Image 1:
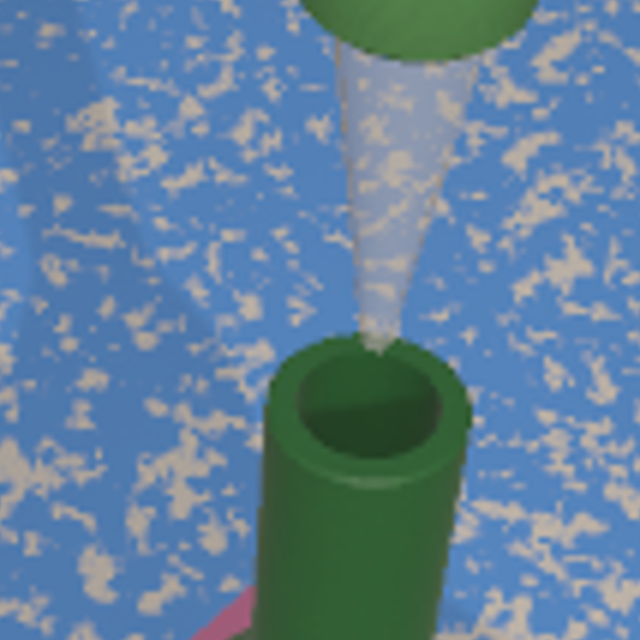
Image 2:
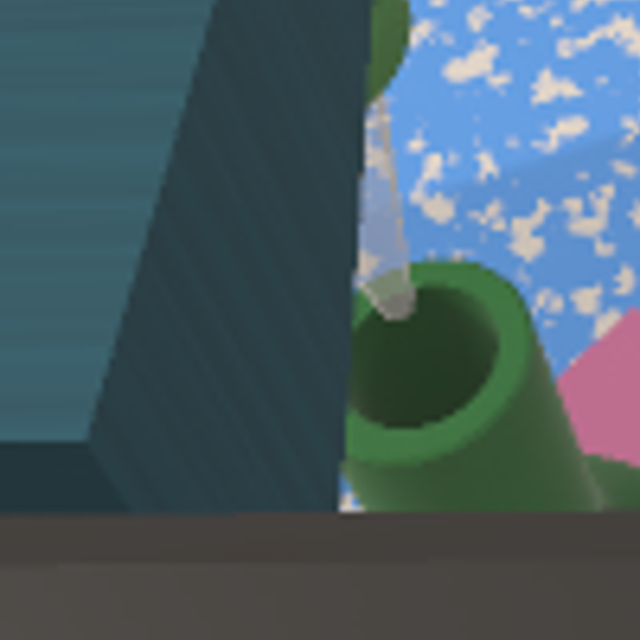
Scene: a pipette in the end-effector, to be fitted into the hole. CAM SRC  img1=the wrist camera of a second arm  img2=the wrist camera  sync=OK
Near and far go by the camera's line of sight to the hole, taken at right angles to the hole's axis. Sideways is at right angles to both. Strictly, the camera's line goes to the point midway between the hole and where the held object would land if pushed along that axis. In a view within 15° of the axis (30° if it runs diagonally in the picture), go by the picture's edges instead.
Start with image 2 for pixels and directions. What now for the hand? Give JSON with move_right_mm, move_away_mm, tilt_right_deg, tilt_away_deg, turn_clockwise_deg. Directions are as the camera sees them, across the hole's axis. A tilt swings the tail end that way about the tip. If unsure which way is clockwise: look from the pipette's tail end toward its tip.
{"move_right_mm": 0.0, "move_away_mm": -0.1, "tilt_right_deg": 0, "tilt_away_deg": 0, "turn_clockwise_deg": 0}
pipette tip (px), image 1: [375, 341]
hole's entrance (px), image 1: [369, 404]
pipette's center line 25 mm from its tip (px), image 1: [405, 73]
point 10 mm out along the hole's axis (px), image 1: [379, 312]
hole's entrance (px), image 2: [419, 355]
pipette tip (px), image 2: [397, 306]
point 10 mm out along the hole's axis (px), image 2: [388, 286]
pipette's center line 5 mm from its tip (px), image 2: [381, 270]
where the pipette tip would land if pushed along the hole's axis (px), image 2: [419, 355]
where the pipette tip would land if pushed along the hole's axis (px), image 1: [368, 404]
